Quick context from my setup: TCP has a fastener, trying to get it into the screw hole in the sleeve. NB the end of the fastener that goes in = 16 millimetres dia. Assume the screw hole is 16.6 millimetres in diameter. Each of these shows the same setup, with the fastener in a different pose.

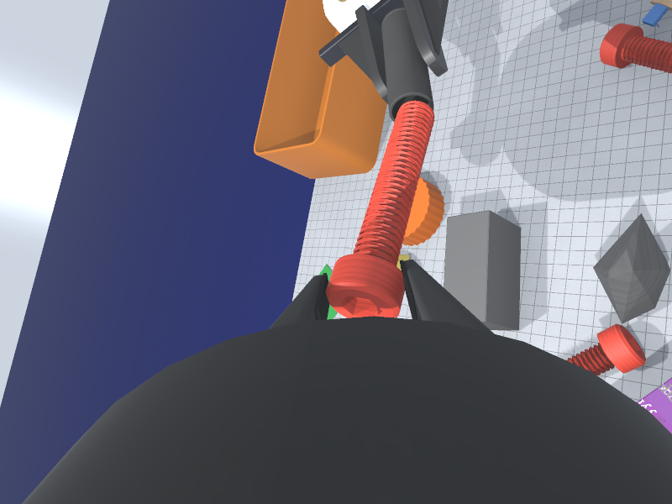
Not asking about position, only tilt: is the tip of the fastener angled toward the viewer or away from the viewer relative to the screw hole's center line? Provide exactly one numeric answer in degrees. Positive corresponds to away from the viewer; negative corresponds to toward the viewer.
5
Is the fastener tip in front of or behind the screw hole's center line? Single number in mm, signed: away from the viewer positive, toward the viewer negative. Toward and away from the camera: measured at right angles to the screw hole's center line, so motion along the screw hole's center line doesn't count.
-1.0
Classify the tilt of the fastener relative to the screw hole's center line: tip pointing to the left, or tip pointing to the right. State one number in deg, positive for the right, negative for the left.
15
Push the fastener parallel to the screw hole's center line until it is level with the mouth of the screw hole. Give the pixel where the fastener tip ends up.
(415, 108)

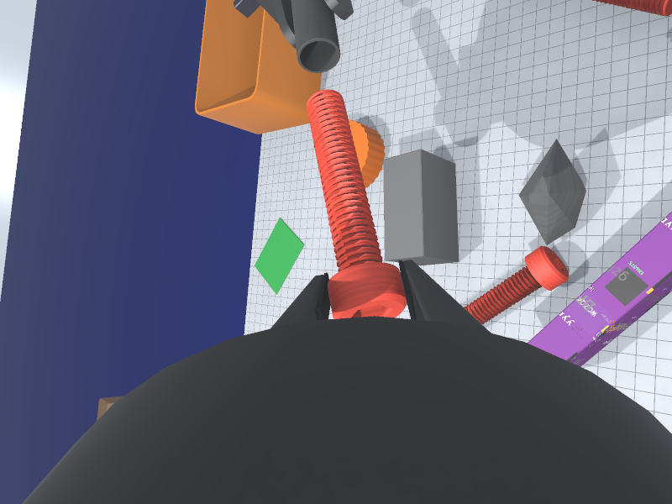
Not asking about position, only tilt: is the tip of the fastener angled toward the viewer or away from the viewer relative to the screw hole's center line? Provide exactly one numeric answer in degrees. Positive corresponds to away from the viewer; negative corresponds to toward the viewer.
1
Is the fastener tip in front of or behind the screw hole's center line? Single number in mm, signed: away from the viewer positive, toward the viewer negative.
-0.1
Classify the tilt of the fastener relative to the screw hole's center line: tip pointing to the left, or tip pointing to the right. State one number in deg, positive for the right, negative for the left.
-4
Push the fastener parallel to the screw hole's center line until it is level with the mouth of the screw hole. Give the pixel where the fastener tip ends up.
(318, 56)

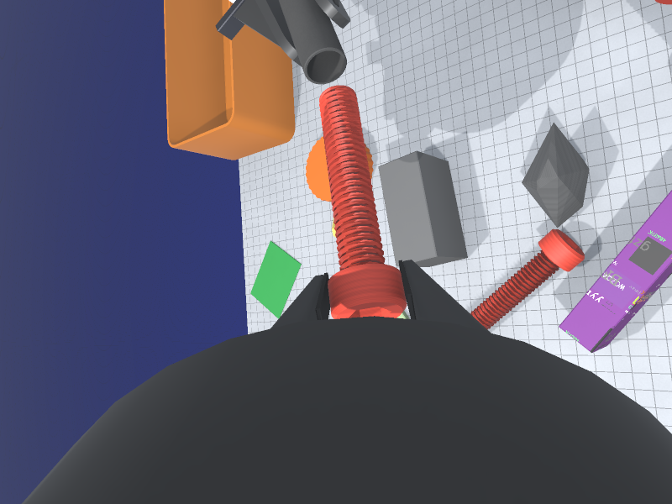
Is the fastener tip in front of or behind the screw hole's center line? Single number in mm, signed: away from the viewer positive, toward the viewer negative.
0.0
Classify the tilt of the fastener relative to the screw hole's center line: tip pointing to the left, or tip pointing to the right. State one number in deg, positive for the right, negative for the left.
9
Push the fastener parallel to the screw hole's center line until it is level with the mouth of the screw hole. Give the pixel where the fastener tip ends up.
(325, 67)

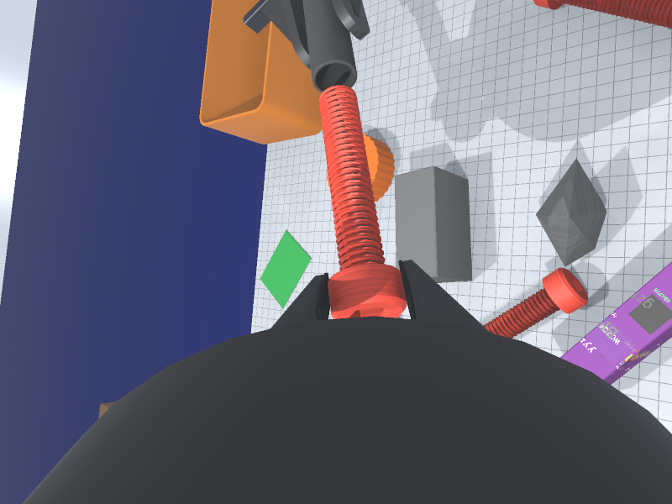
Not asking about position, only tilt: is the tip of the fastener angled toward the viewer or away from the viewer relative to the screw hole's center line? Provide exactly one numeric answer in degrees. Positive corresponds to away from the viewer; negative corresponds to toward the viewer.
0
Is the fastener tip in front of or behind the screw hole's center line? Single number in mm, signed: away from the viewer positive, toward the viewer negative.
0.0
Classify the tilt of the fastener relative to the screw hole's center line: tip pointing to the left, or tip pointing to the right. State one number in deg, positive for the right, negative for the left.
0
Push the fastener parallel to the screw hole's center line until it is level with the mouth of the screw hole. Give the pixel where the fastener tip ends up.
(334, 78)

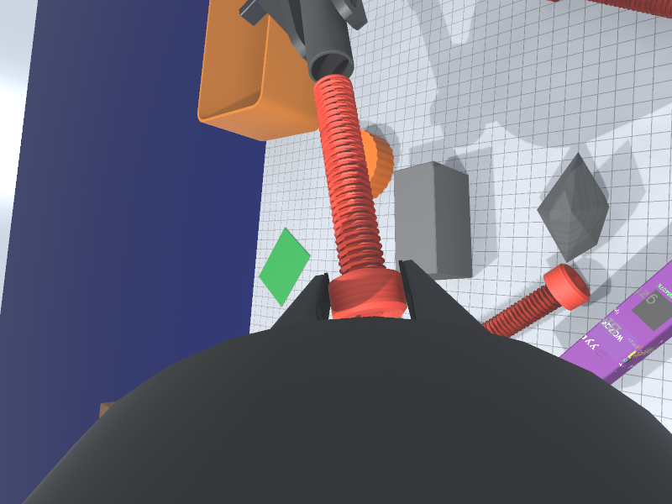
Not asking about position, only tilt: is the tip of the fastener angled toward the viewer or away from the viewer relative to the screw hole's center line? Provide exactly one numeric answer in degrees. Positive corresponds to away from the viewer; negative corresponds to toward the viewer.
-5
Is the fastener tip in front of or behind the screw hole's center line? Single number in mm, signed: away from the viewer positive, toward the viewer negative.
-2.4
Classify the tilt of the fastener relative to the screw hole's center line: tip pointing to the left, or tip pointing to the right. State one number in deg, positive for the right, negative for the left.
-1
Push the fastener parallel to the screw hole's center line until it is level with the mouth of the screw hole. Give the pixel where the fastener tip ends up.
(329, 65)

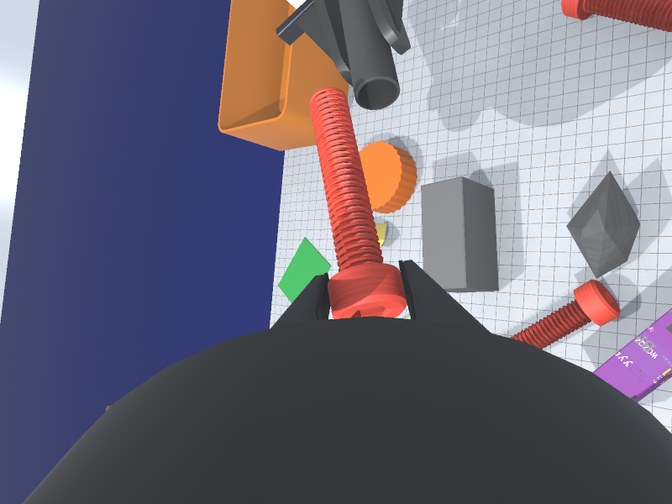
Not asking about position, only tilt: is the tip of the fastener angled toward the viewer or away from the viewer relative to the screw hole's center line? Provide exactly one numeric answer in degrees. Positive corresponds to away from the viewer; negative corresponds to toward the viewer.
0
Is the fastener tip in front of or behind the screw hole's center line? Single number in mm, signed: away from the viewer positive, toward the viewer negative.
-4.9
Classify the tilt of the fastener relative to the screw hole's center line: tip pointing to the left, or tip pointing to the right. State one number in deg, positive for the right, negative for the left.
-3
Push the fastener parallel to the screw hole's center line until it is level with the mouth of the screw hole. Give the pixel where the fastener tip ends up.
(327, 95)

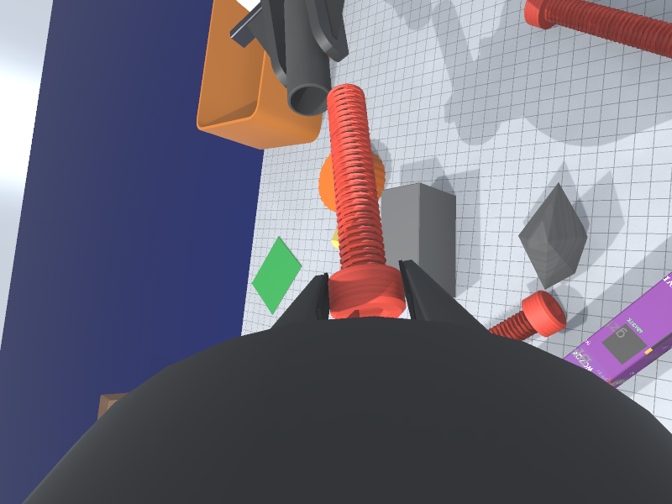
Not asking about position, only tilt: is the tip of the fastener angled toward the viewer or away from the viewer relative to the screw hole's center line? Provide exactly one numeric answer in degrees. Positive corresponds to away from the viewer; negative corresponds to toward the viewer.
0
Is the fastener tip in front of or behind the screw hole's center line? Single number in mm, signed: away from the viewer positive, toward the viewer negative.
-4.9
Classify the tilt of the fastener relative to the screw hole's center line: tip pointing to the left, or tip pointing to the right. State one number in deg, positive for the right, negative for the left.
0
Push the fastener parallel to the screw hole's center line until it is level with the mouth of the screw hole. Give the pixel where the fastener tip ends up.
(344, 89)
